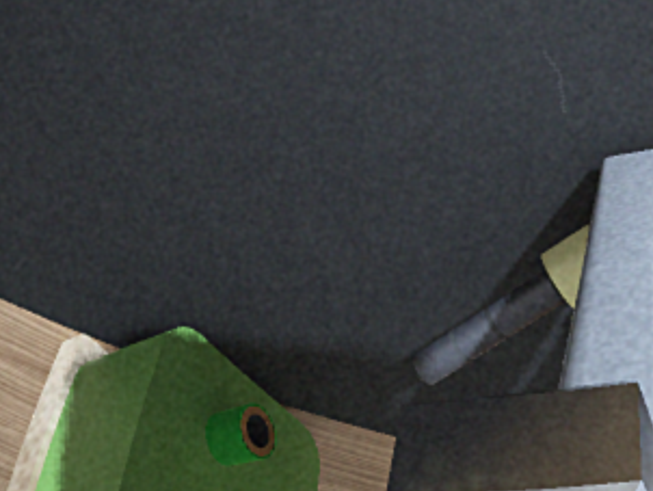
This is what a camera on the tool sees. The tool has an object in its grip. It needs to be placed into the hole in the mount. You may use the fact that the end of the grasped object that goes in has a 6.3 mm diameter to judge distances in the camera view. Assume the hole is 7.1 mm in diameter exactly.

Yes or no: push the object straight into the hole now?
No. Swing the object's rear end 15° toward the bottom of the picture, pivoting on its tip. Move the object 3.0 mm toward the bottom of the picture. Then guide it straight in.

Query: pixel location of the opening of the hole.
(258, 431)

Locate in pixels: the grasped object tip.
(419, 371)

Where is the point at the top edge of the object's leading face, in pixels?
(413, 360)

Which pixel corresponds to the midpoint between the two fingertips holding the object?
(646, 206)

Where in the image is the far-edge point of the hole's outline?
(268, 428)

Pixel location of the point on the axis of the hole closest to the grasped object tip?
(425, 387)

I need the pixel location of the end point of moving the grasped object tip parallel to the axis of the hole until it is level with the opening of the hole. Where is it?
(253, 416)

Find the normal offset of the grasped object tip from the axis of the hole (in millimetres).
3.0
